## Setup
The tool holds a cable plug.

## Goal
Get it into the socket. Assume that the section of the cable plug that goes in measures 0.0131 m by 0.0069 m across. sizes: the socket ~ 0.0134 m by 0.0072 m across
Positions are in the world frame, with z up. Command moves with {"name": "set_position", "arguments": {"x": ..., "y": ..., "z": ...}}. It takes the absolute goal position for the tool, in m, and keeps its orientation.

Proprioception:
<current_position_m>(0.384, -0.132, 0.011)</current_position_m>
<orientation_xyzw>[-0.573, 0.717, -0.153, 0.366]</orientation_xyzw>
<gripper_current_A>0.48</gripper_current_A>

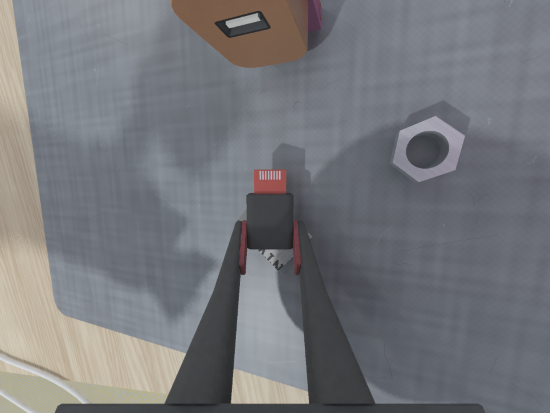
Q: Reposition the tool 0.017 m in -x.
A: {"name": "set_position", "arguments": {"x": 0.367, "y": -0.132, "z": 0.011}}
